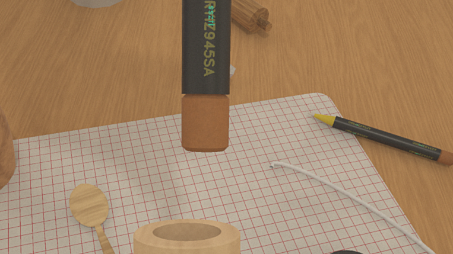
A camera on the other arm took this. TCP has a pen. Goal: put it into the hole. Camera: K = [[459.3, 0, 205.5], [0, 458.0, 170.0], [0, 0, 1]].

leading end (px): (204, 150)
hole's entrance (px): (187, 231)
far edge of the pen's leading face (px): (204, 148)
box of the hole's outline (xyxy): [152, 222, 221, 241]
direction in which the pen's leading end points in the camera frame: [-0.01, 0.99, 0.15]
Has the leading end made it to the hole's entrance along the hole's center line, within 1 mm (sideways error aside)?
no
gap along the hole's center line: 19.7 mm
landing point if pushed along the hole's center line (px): (205, 232)
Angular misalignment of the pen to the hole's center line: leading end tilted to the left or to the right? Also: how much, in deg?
1 degree left
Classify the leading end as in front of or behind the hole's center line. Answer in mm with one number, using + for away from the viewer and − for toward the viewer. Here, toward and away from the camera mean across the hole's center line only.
-1.4
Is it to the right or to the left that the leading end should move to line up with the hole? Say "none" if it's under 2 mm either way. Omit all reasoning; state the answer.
left
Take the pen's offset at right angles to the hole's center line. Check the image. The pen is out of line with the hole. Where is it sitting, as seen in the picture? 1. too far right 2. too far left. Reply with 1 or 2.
1
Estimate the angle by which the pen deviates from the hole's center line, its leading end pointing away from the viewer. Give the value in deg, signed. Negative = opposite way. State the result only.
1
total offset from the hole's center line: 4.5 mm
